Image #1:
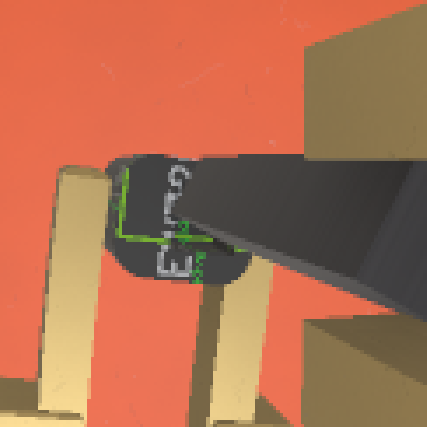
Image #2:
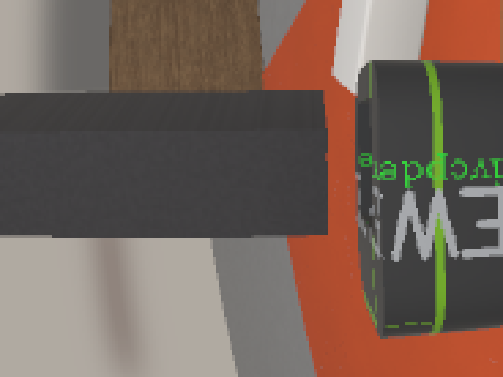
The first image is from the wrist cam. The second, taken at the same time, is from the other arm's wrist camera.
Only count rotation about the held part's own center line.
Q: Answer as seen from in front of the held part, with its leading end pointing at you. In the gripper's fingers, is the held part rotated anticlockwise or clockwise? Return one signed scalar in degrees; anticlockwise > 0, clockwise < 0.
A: 29
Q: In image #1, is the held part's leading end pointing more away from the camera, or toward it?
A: Away
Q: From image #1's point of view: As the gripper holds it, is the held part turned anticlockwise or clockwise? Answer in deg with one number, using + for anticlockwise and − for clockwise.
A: -29
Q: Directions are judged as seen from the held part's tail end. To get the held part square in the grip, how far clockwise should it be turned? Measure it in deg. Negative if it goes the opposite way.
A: -29
